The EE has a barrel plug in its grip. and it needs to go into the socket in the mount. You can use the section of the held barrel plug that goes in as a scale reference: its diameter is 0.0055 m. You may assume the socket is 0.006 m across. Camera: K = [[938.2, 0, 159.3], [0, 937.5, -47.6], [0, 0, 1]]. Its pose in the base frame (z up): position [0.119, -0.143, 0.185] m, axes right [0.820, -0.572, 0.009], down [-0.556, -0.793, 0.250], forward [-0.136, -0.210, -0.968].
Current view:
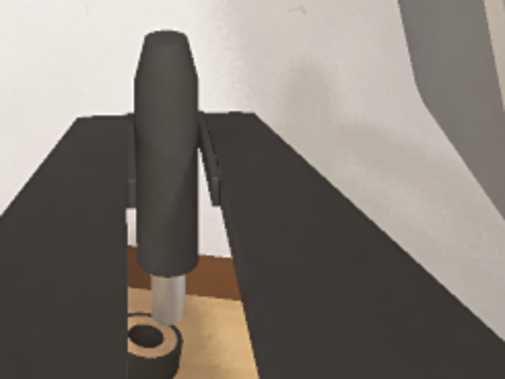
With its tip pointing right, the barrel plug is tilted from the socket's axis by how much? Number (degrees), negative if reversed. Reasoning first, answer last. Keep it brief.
Tip at [168, 318]
30 mm back along its center line: [167, 151]
If it were straight, that would be at [196, 151]
The difference has a component of 29.4 px left
At about 6.48 px/mm, that's 29.4 / 6.48 = 4.5 mm
Its back end leans asin(4.5 / 30) = 9° that way, so its tip points right
=> 9
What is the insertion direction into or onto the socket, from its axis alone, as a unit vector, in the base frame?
[-0.68, -0.73, 0.00]
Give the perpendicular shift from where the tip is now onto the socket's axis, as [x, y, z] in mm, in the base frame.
[-2.5, 2.3, 2.4]
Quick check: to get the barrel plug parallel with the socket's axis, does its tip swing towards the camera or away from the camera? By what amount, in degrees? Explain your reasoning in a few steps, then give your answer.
If it were straight, the barrel plug would be seen about 55° from end-on
It's seen about 53° from end-on
Its back end leans 55 - 53 = 2° towards the camera, so its tip points away from the camera
=> 2° towards
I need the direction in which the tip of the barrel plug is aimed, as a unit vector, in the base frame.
[-0.56, -0.83, -0.01]
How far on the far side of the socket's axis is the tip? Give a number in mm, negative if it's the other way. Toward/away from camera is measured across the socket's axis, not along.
2.8
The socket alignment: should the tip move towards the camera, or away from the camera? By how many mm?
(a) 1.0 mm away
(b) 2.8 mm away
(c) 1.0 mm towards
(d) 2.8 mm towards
d
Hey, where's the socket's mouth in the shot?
[145, 336]
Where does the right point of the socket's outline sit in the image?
[164, 339]
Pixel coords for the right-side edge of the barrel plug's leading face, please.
[180, 319]
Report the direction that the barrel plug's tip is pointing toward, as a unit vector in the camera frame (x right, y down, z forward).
[0.01, 0.96, 0.26]
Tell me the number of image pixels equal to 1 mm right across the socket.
6.2
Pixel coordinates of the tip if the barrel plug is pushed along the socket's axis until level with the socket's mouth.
[166, 329]
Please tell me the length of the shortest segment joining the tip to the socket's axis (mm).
4.2
